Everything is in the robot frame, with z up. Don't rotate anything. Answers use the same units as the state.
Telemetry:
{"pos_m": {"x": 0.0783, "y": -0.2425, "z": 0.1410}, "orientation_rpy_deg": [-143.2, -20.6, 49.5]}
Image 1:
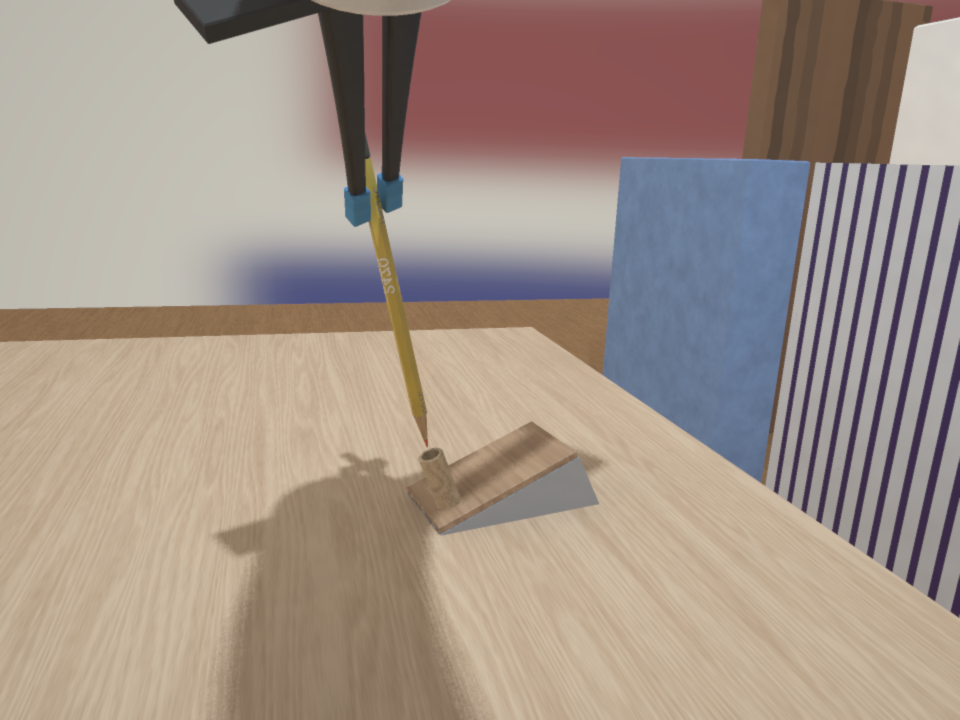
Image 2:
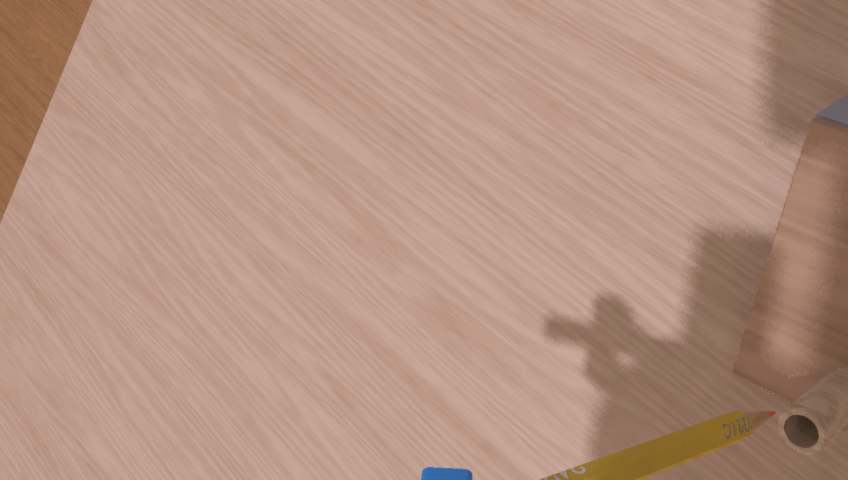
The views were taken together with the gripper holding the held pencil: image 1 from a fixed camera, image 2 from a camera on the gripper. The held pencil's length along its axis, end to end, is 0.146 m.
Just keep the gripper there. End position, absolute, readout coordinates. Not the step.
{"x": 0.0783, "y": -0.2425, "z": 0.1410}
